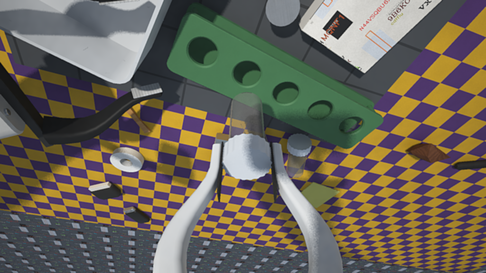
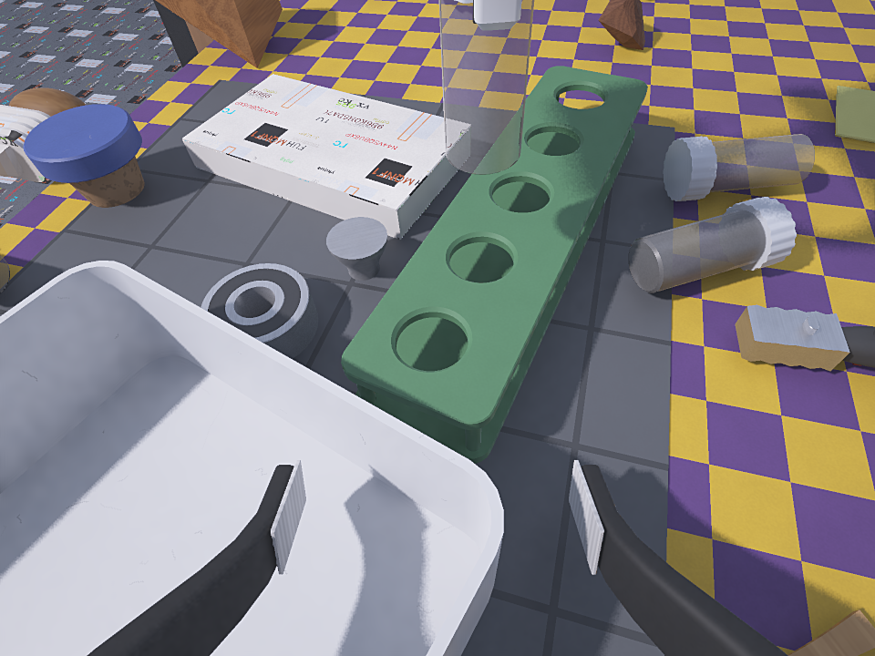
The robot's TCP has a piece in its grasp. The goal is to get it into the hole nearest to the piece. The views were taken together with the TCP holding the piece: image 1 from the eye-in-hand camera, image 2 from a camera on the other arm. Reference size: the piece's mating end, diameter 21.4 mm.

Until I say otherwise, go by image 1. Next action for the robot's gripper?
It's lined up and straight, so slide it straight in.
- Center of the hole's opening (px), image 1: (247, 74)
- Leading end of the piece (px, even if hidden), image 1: (246, 104)
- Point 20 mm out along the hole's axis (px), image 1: (247, 88)
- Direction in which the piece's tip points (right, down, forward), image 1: [0.01, -0.69, 0.72]
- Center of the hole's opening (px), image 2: (481, 256)
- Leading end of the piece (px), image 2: (482, 154)
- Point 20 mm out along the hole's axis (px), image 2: (482, 211)
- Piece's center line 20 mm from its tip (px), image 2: (484, 85)
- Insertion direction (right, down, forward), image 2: [0.05, 0.61, 0.79]
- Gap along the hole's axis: 41 mm
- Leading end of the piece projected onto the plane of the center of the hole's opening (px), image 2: (480, 257)
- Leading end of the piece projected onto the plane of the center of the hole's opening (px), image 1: (246, 74)
